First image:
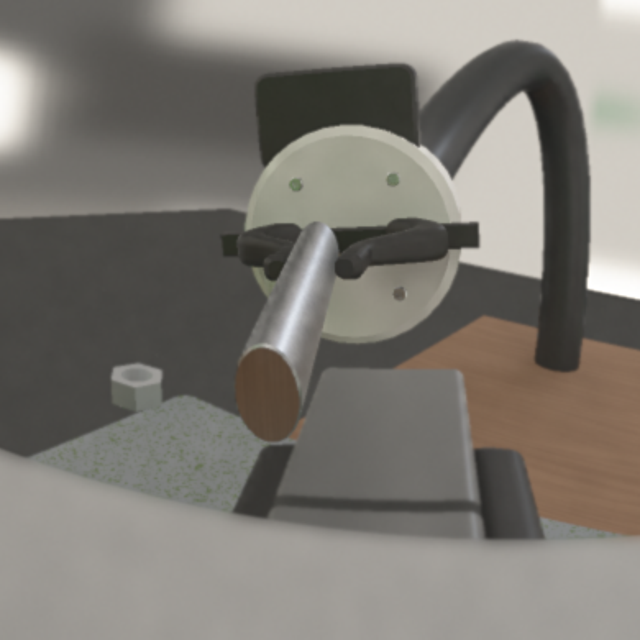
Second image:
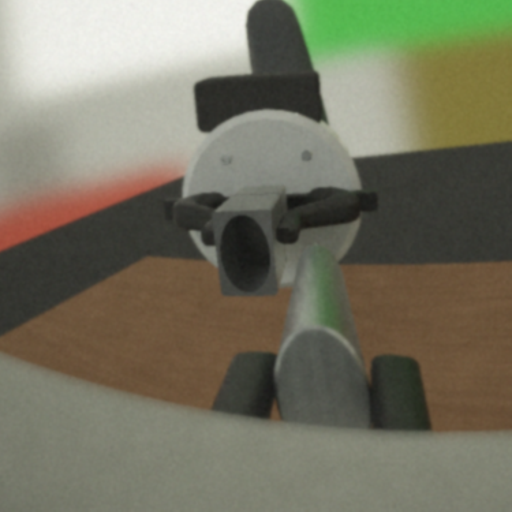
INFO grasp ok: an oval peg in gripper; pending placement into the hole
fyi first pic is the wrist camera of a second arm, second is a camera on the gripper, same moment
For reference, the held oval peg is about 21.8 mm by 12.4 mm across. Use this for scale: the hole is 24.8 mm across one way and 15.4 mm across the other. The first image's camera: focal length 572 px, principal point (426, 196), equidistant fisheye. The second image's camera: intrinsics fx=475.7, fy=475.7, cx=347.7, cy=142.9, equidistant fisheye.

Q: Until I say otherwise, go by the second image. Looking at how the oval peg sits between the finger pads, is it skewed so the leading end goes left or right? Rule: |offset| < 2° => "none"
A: left
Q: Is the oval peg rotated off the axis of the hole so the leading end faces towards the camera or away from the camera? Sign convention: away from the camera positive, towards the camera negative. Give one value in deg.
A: +7.6
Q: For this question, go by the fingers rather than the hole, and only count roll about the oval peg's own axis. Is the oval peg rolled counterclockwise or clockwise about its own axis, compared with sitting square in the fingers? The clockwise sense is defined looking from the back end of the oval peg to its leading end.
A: counterclockwise
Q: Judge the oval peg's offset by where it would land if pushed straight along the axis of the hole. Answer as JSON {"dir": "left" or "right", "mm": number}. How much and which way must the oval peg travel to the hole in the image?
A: {"dir": "left", "mm": 22.7}
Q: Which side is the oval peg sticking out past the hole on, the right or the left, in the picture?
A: right
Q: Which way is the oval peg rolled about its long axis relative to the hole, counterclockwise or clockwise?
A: counterclockwise
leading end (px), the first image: (266, 397)
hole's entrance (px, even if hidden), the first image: (394, 457)
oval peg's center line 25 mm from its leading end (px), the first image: (291, 328)
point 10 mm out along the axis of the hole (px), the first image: (397, 420)
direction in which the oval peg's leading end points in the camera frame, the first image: [0.04, 0.28, -0.96]
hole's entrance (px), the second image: (244, 254)
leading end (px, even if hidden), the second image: (320, 285)
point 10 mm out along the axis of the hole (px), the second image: (238, 265)
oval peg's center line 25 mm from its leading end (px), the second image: (321, 313)
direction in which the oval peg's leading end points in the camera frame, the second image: [-0.06, 0.06, 1.00]
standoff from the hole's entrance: 20.6 mm
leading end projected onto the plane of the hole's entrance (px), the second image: (322, 260)
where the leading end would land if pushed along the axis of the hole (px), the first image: (231, 463)
